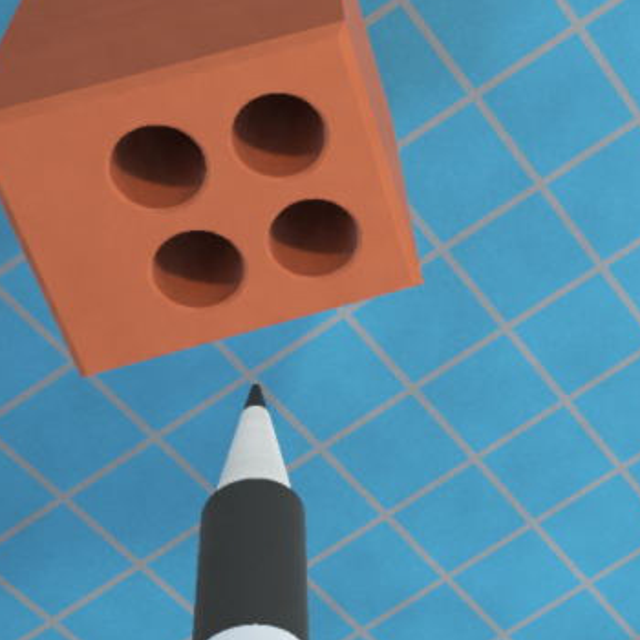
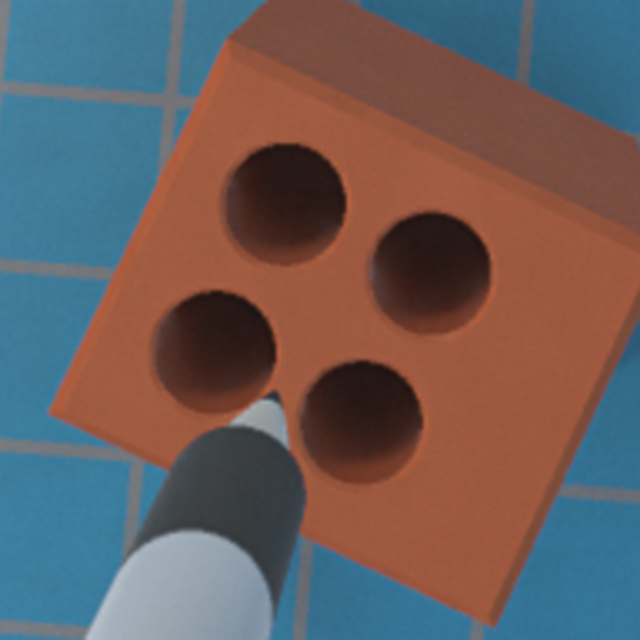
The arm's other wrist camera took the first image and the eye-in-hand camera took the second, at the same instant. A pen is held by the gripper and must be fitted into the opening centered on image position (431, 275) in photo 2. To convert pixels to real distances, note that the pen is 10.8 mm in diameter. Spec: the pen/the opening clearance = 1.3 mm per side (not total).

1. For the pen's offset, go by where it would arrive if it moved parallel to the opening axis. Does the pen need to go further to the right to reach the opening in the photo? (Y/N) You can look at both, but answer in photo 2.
Y
